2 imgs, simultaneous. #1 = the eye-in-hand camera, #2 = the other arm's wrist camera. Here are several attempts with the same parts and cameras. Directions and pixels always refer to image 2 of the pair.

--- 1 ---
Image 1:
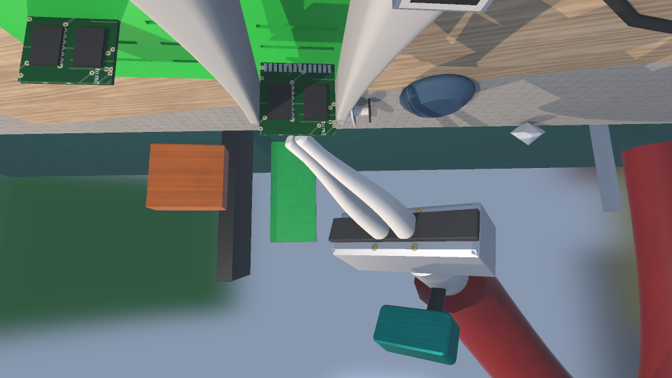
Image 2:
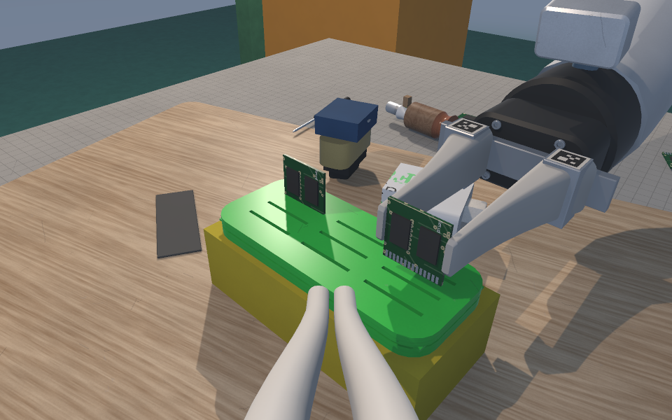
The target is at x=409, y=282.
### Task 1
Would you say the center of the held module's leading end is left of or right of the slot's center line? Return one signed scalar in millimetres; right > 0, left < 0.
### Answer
0
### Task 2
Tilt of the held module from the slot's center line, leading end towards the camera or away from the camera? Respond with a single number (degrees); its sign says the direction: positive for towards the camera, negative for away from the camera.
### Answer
0
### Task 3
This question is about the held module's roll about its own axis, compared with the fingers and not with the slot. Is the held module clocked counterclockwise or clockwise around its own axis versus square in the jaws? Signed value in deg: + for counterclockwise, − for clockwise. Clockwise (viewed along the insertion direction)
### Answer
0
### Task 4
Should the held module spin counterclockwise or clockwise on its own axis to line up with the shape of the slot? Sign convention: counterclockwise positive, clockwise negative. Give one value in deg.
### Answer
0
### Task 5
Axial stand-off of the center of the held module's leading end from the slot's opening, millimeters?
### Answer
7 mm

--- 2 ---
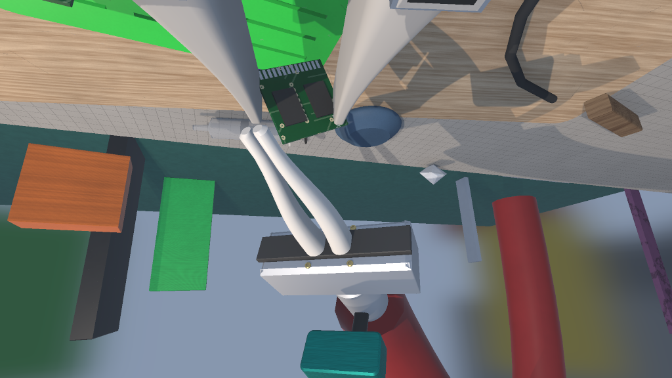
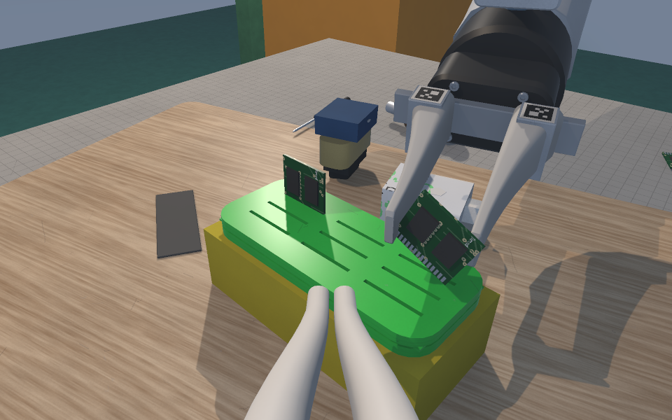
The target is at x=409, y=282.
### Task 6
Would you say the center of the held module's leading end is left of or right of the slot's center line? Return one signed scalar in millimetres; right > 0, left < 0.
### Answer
2
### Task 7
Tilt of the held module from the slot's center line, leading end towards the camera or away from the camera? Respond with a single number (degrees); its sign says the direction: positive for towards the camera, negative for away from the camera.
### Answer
-17
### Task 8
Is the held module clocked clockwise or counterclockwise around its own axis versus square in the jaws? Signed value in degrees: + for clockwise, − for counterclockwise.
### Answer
20
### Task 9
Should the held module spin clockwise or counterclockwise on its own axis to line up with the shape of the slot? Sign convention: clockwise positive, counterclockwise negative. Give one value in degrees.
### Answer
1
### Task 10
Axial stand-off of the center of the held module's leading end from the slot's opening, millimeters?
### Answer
16 mm

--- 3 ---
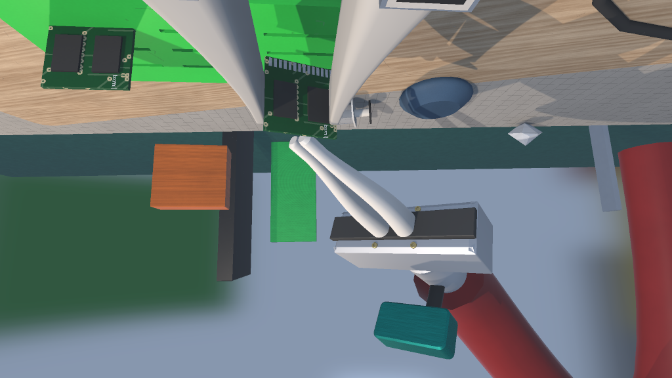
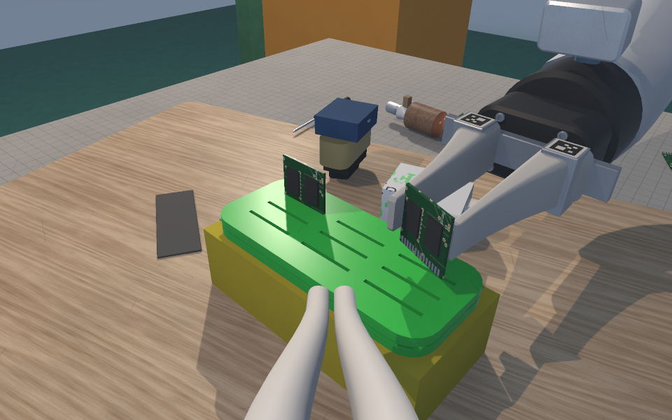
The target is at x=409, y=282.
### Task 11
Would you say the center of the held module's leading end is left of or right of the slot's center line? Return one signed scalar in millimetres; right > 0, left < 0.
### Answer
3
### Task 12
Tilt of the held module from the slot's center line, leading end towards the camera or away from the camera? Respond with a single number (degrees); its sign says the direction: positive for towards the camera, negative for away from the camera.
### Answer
0
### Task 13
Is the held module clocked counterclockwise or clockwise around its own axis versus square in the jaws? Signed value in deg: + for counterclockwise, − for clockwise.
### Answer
-19
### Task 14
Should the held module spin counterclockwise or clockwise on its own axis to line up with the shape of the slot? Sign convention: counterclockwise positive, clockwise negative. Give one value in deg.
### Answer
19
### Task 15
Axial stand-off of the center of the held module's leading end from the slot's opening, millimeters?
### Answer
9 mm

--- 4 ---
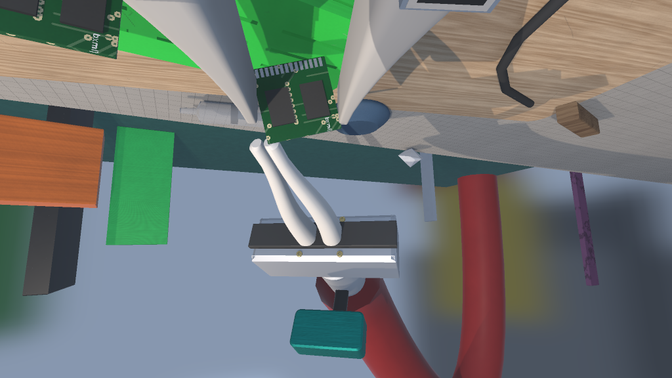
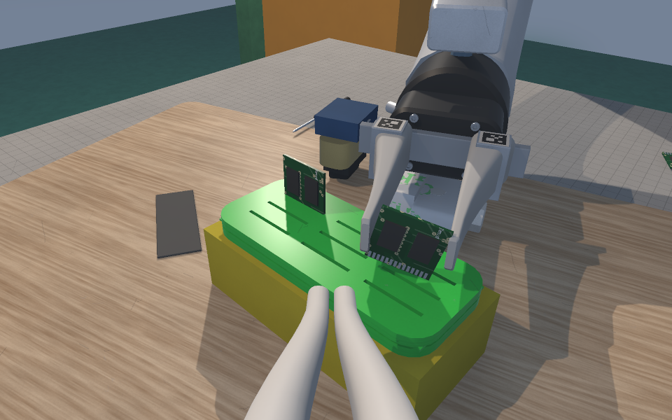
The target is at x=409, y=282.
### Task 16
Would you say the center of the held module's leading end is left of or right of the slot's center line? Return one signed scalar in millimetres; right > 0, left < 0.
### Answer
-7
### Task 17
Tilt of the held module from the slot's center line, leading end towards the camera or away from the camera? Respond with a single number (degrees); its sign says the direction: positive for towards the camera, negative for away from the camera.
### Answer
-8
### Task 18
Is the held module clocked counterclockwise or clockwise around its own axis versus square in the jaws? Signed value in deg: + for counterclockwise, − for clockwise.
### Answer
-1
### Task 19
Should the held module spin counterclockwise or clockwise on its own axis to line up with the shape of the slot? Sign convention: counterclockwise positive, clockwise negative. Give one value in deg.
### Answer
-25
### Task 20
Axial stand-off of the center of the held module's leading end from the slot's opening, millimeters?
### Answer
4 mm

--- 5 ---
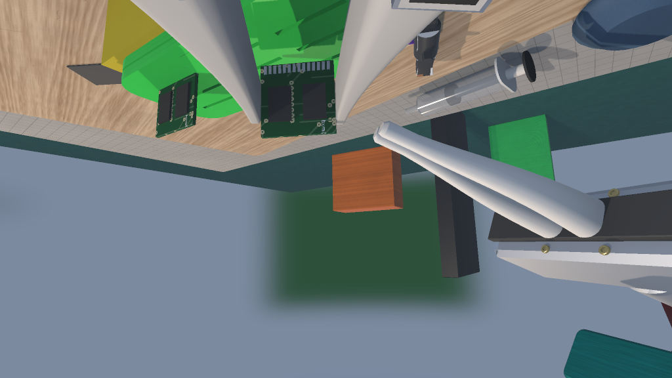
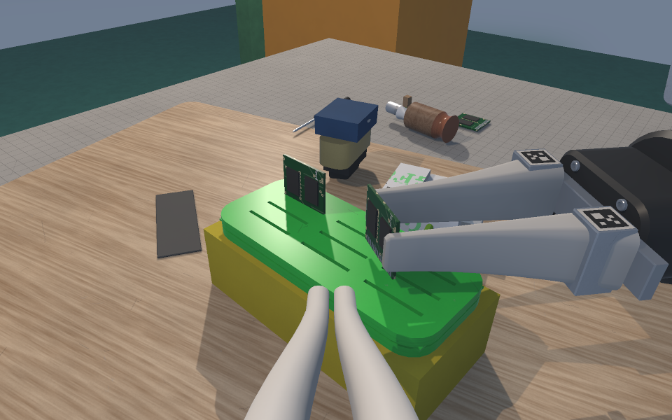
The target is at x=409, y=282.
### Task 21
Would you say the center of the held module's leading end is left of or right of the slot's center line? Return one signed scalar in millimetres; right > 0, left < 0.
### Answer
-14
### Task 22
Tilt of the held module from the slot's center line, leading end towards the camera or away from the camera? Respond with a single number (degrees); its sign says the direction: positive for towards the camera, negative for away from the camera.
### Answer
-2
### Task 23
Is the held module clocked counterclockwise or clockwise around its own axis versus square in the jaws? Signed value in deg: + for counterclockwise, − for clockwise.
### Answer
10
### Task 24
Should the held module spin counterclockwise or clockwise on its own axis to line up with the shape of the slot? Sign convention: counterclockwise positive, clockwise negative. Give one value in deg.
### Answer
28
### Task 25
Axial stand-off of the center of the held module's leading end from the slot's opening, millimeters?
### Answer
5 mm
